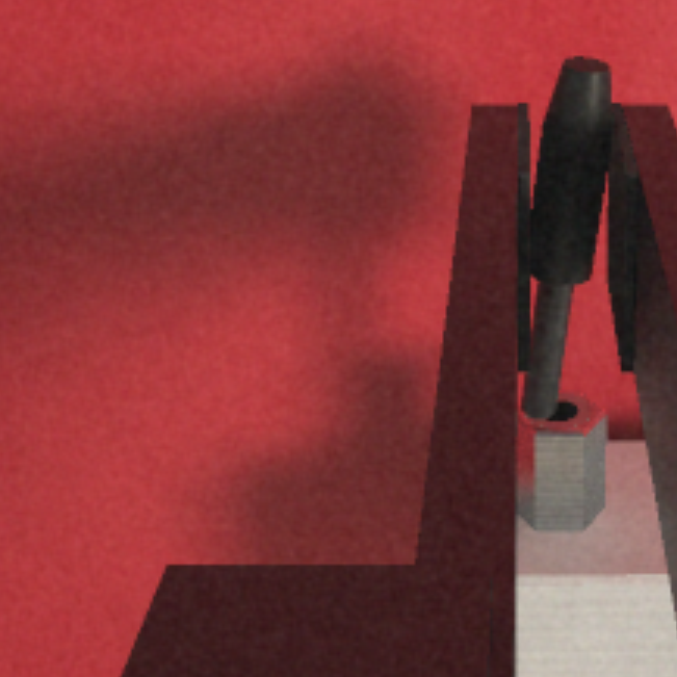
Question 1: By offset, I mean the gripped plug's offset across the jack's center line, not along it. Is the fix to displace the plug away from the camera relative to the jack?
Yes
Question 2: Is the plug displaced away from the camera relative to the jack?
No
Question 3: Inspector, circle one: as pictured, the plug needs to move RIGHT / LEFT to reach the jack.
Right
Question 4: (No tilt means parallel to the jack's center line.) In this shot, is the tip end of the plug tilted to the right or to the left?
It's tilted to the left.
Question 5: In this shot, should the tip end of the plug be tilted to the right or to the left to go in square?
It should be tilted to the right.
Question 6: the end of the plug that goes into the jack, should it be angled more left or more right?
right
